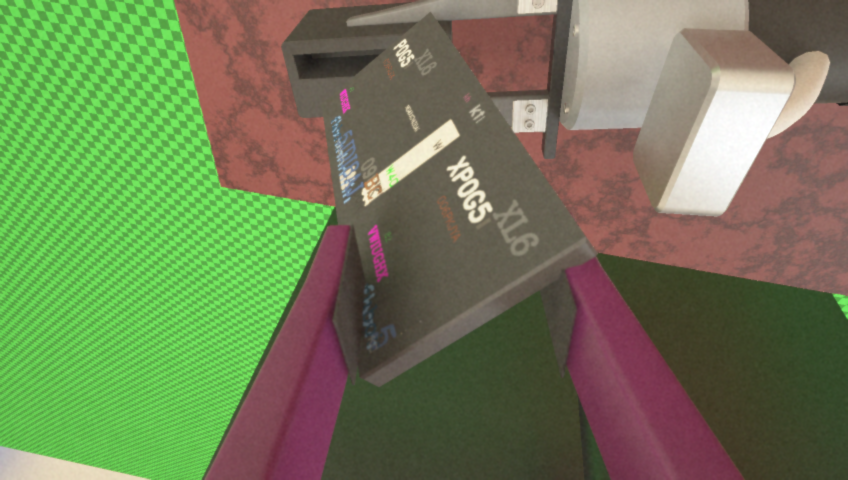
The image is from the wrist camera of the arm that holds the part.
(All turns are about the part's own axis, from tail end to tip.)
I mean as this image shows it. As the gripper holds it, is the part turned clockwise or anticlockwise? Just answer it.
Anticlockwise
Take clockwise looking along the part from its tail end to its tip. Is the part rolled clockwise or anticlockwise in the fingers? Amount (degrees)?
31° anticlockwise
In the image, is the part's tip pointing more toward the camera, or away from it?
Away
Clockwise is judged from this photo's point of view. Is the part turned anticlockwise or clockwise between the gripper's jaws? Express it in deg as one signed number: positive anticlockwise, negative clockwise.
+31
